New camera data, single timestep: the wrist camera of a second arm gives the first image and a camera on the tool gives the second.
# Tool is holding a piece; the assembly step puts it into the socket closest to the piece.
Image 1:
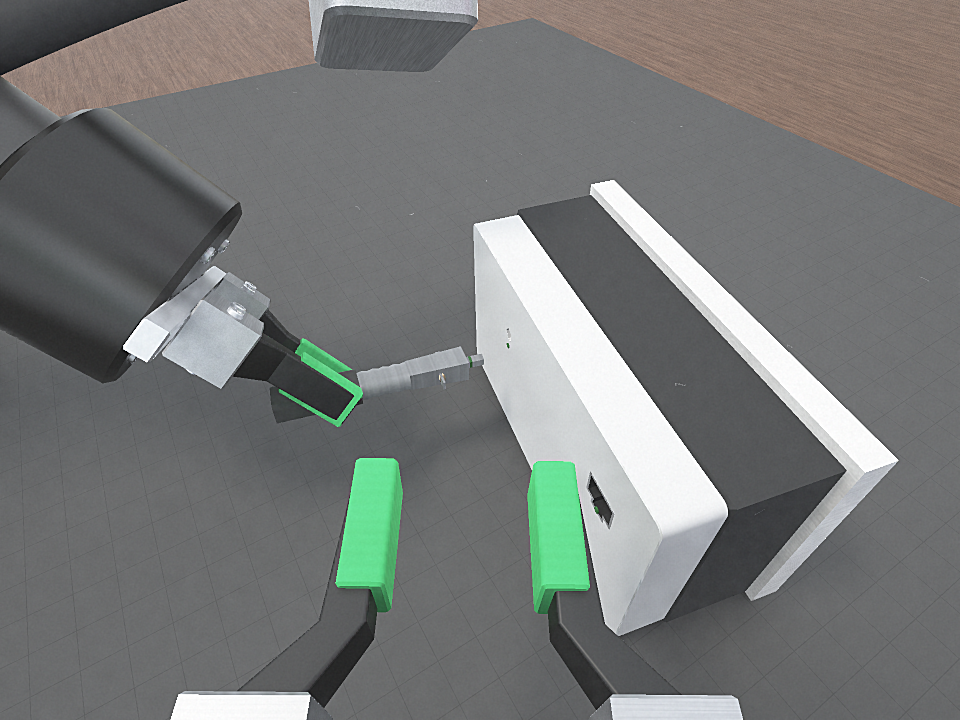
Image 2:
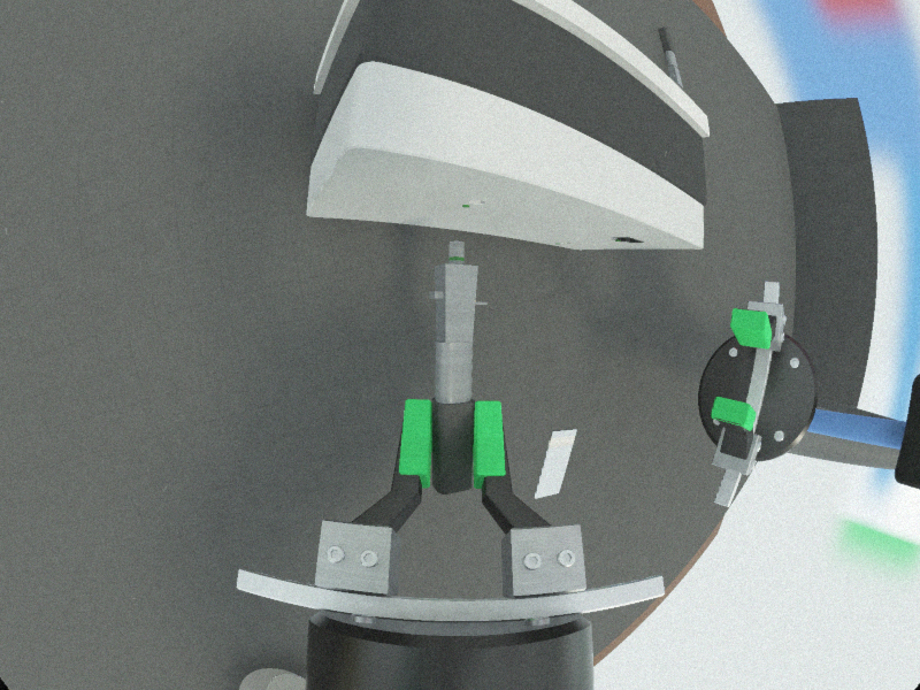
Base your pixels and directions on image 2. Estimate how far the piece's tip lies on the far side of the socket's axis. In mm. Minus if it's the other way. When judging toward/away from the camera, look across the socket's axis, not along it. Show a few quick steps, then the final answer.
Image 2: leading end at [456, 242], socket at [476, 202]
Image 1: leading end at [482, 359], socket at [508, 334]
Let g be the gap along the axis, d the offset away from image 2's camera, and s the offset to the right in image 2
s ≈ -4.8 mm
In image 2 it looks 11.4 mm out along the axis: 0.97 g + 0.23 d + 0.01 s = 11.4
In image 1 it looks 6.1 mm across the axis (down is positive): 0.96 d + 0.27 s = 6.1
Solving: g = 10.0 mm, d = 7.7 mm
Final answer: 7.7

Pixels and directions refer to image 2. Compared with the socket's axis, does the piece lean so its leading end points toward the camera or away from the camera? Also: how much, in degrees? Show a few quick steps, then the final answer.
If it were straight, the piece would be seen about 83° from end-on
It's seen about 81° from end-on
Its tail end leans 83 - 81 = 2° toward the camera, so its leading end points away from the camera
Final answer: Away, 2°

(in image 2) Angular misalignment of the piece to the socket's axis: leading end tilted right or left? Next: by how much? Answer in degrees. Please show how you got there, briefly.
Leading end at [456, 242]
50 mm back along its center line: [452, 418]
If it were straight, that would be at [448, 415]
The difference has a component of 4.7 px right
At about 3.43 px/mm, that's 4.7 / 3.43 = 1.4 mm
Its tail end leans asin(1.4 / 50) = 2° that way, so its leading end points left
Final answer: Left, 2°

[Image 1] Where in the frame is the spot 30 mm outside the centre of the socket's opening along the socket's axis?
[426, 355]

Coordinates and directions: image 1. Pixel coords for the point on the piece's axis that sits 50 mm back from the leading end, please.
[342, 390]

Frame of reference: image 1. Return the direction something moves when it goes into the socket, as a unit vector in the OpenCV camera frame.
[0.95, -0.25, 0.21]

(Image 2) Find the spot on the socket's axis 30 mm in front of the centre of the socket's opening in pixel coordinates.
[470, 317]

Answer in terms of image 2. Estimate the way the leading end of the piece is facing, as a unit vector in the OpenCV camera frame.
[0.02, -0.99, -0.10]

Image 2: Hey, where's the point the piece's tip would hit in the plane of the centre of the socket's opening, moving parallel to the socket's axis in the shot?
[458, 207]

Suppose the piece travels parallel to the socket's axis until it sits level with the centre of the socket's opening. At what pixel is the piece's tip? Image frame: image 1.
[508, 352]

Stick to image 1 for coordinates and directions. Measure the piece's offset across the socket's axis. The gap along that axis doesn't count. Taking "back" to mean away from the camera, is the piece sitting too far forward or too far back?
too far back

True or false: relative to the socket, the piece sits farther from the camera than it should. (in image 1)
True
